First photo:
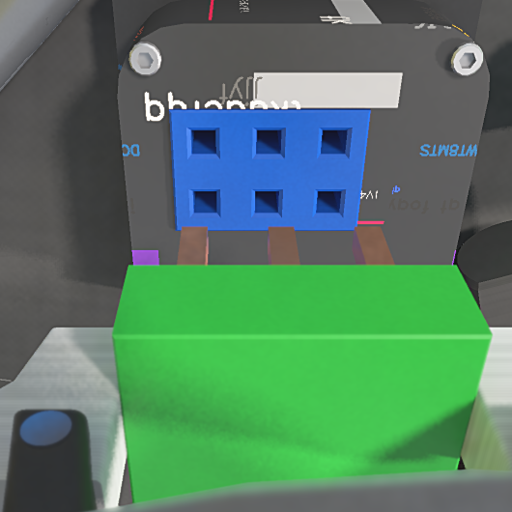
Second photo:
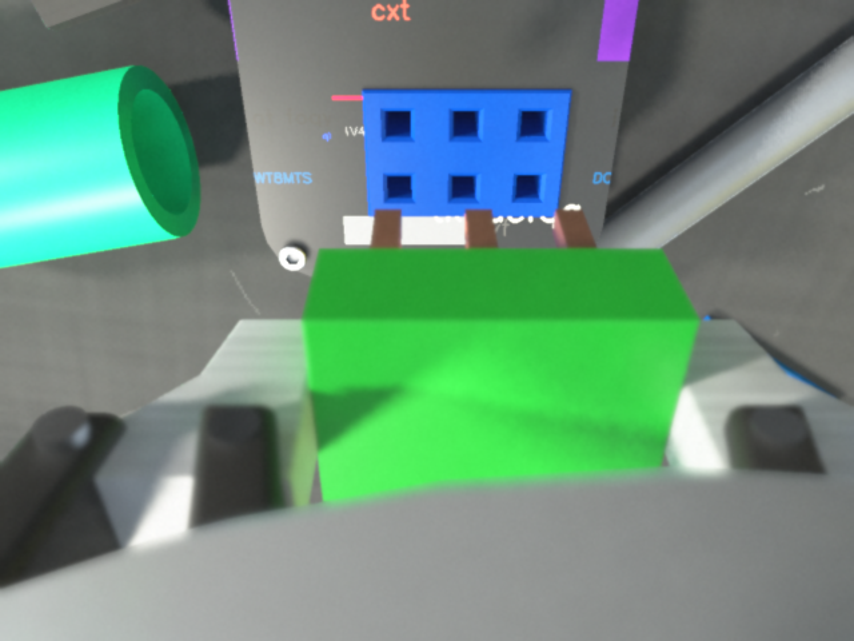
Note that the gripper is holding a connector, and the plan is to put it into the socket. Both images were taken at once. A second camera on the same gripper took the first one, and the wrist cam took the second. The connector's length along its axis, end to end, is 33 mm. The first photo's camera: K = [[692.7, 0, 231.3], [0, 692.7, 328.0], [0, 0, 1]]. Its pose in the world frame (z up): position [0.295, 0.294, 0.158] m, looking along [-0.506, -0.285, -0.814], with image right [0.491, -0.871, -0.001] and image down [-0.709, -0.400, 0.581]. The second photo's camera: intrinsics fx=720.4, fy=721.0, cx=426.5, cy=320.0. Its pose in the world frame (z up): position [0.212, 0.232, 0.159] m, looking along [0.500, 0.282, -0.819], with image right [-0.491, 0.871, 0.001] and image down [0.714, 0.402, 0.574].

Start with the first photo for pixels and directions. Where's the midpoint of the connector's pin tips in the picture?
(278, 274)
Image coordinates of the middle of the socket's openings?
(267, 174)
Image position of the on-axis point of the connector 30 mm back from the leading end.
(293, 414)
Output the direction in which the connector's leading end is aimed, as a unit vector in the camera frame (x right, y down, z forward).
[0.00, -0.58, 0.82]
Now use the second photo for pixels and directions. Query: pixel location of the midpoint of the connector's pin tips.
(476, 259)
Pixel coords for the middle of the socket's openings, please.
(465, 157)
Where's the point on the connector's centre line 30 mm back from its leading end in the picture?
(492, 404)
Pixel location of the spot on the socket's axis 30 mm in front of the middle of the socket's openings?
(474, 237)
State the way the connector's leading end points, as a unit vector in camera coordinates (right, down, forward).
[0.00, -0.58, 0.82]
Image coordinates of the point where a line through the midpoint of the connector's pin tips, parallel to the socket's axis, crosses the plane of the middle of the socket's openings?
(464, 157)
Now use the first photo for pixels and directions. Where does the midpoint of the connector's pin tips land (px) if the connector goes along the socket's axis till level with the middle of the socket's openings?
(268, 174)
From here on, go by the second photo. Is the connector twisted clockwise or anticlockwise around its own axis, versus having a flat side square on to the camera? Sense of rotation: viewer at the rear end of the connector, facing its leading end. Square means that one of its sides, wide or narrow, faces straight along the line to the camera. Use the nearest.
Clockwise
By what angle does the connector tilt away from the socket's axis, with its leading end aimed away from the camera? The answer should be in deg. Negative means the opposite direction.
0
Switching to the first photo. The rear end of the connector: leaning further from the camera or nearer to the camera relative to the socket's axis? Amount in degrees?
0°
